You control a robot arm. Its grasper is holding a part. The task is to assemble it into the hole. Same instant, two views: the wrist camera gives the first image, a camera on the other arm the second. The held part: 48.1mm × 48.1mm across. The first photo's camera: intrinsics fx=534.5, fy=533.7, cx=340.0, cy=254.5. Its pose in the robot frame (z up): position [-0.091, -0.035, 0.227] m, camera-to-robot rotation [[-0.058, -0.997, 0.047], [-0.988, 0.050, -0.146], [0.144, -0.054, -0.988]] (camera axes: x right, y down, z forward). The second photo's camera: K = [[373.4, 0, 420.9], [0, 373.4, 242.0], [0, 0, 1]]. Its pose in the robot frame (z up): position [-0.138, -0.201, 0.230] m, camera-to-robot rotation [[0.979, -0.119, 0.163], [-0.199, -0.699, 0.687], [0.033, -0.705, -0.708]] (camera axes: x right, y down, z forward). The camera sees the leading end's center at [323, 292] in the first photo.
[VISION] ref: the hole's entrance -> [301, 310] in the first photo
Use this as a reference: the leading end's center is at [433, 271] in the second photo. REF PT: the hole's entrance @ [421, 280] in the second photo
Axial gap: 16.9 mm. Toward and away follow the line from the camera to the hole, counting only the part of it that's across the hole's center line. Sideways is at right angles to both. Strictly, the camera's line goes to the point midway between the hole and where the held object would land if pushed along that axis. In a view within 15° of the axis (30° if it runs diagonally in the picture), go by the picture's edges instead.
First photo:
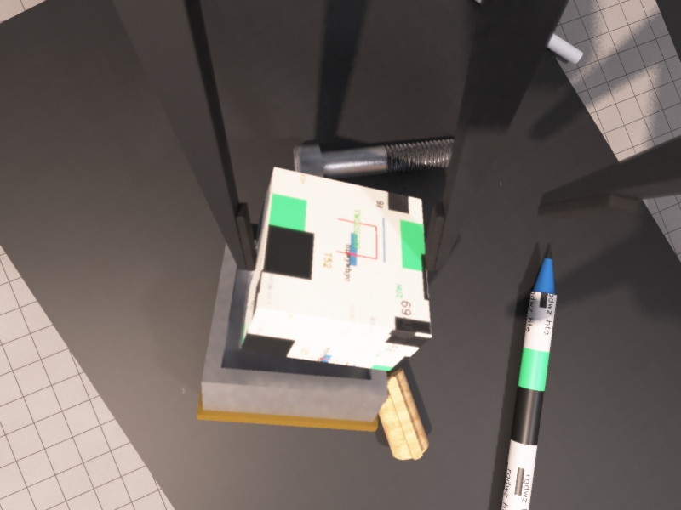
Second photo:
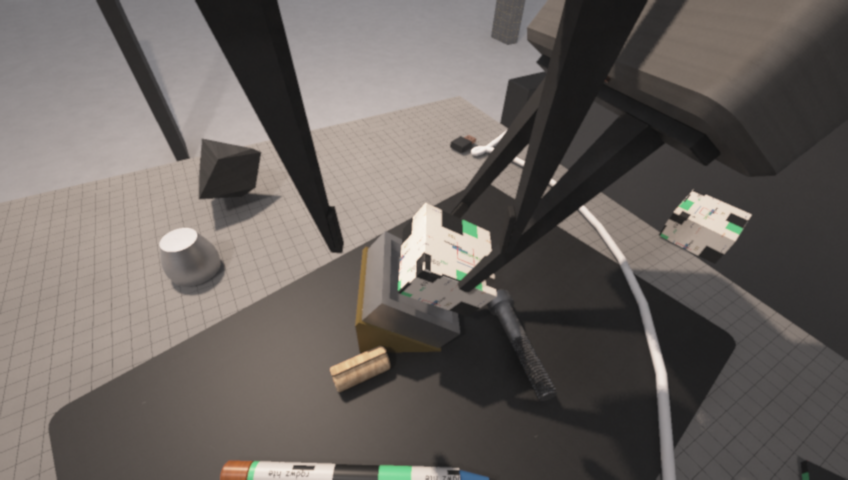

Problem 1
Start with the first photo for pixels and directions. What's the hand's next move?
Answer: Swing the part's tail end 8° left and 5° away from the camera, pivoting on its leading end. Shift the part 5.8 mm left and 2.2 mm away from the camera. Then guide it straight in.

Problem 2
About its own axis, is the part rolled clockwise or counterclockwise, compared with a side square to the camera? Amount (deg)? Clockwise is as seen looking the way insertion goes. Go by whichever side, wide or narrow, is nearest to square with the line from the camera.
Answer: counterclockwise, 23°
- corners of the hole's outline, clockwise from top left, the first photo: [239, 249], [367, 263], [371, 380], [221, 367]
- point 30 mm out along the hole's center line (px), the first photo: [312, 258]
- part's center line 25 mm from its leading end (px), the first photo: [345, 253]
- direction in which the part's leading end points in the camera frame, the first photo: [-0.29, 0.52, 0.81]
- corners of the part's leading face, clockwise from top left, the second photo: [402, 229], [463, 254], [466, 316], [397, 293]
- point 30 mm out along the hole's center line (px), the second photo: [450, 255]
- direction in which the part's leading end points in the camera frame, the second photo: [-0.52, 0.53, 0.67]
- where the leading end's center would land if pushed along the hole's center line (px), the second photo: [417, 285]
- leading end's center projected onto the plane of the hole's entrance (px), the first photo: [316, 319]
